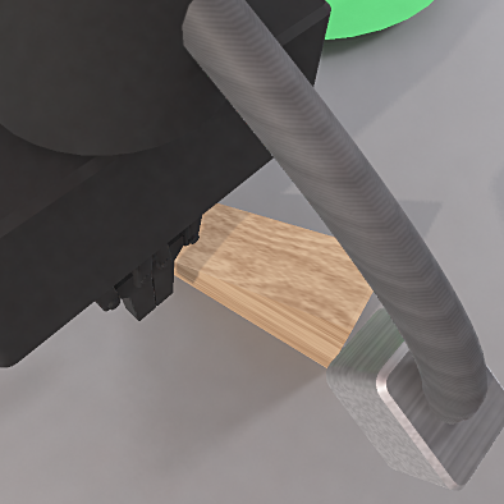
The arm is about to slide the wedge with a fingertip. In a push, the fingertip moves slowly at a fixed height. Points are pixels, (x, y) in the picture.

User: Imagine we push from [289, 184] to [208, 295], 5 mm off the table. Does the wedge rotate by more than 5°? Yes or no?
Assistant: Yes
